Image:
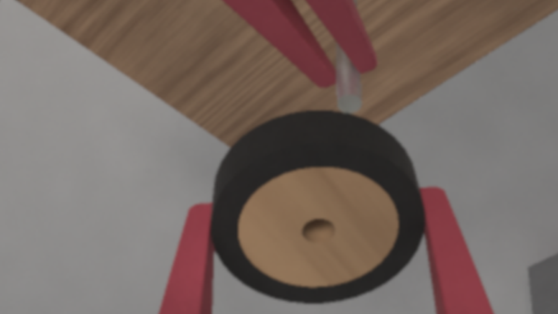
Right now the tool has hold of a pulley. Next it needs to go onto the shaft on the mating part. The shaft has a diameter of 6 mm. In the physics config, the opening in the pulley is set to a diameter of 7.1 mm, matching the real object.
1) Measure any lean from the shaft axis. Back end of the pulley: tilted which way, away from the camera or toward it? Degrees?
Toward the camera, 8°
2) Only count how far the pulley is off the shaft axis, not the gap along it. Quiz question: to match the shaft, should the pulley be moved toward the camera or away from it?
Toward it
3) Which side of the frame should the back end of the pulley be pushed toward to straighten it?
Left
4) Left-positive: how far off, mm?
7.9 mm
